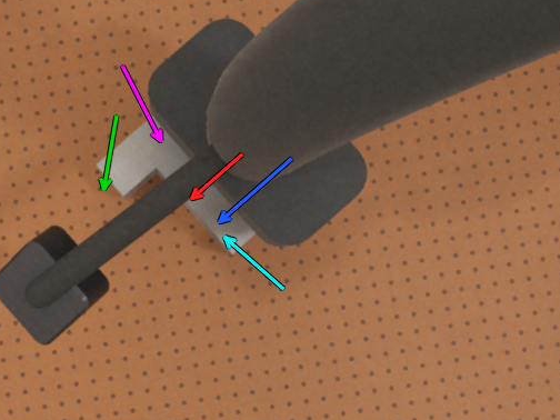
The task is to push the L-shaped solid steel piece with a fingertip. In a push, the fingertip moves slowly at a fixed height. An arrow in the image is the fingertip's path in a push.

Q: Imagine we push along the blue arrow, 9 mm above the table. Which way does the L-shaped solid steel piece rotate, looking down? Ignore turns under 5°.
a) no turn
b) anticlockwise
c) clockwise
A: c
